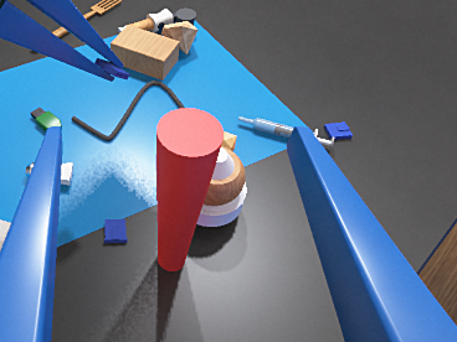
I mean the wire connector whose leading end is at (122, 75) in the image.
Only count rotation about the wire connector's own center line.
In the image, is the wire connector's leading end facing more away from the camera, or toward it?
toward
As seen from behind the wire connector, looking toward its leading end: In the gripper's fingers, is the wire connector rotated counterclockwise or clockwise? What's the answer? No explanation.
clockwise
